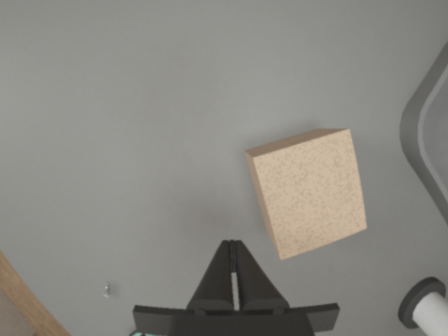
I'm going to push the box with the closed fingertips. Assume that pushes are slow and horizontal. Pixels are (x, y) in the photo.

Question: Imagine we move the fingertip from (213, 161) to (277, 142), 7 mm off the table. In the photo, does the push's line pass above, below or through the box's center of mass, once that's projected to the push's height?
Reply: Above it

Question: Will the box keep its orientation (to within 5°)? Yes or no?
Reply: No
